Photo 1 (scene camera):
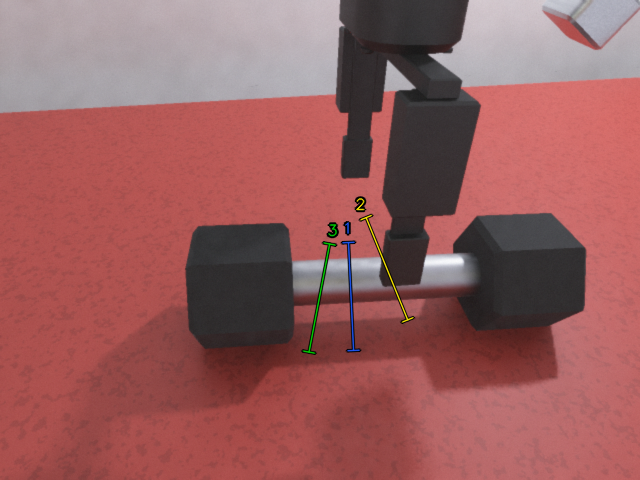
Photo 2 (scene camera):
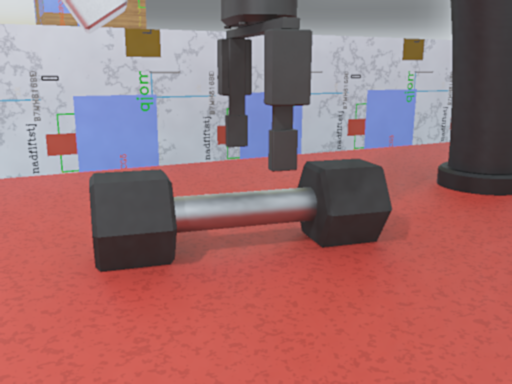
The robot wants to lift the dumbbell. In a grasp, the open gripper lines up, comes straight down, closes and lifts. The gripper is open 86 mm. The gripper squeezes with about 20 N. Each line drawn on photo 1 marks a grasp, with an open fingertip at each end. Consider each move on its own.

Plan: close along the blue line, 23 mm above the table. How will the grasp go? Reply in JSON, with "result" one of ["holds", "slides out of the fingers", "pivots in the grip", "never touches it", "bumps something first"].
{"result": "pivots in the grip"}

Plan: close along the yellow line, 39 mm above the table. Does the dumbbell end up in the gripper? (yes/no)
no
